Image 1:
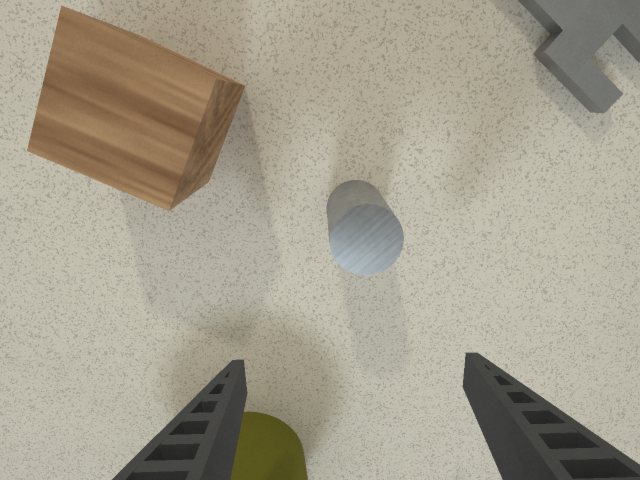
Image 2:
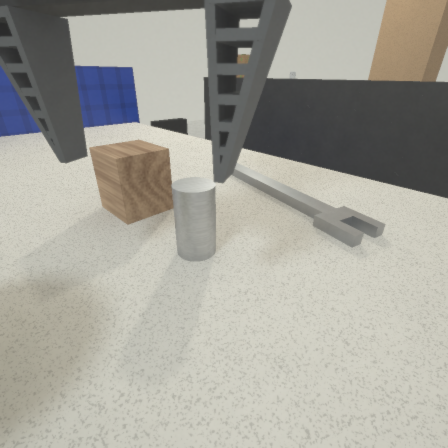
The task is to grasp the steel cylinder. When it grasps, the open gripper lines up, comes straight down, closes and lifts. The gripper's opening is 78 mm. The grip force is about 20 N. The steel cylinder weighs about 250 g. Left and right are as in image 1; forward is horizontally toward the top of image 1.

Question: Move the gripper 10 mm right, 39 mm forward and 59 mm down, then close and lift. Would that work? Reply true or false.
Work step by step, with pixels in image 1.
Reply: Open fingertips: (282, 226) and (451, 220)
Their height above the table: 14 mm
Way in: clear.
The fingers overlap it by 37 mm from their tips.
Width at the pads: 27 mm
Once gripped, the pads press on it head-on.
Weight: about 250 g
Center of mass: (360, 222), 4 mm horizontally from the middle of where it's gripped
The pads can hold that.
Answer: true

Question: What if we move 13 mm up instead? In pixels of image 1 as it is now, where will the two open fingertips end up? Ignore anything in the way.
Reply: (239, 402) and (477, 395)
